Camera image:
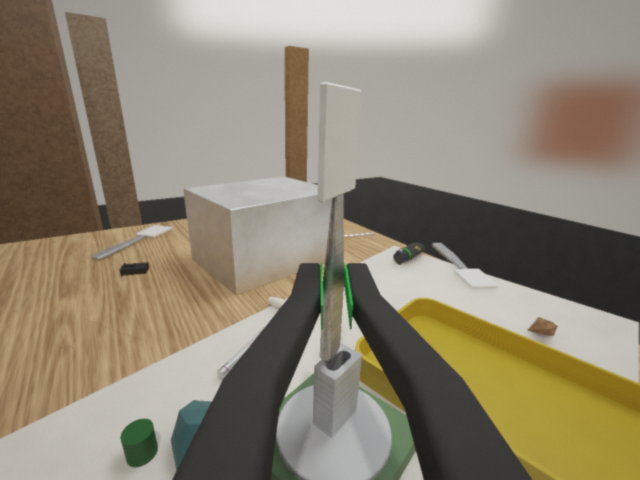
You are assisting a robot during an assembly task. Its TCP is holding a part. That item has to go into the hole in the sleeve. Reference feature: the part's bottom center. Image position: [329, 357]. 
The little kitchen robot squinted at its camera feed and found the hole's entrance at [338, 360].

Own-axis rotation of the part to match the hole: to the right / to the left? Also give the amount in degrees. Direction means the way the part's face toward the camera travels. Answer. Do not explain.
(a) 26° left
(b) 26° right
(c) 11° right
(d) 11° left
d

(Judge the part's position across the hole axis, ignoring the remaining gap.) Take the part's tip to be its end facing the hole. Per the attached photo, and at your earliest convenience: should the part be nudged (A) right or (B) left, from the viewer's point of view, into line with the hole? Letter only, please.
A

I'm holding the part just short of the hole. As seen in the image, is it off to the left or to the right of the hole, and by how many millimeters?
To the left, 4.4 mm

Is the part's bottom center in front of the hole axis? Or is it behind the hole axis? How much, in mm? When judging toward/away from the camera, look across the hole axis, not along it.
0.4 mm behind

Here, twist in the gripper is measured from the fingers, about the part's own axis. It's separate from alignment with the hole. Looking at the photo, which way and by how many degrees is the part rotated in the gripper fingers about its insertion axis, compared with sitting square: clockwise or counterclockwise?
clockwise, 29°
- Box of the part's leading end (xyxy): [323, 351, 335, 363]
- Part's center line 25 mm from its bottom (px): [332, 313]
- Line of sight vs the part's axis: 49°
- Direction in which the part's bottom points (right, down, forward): [-0.03, 0.93, 0.35]
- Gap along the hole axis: 1.3 mm
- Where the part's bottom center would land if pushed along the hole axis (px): [329, 359]
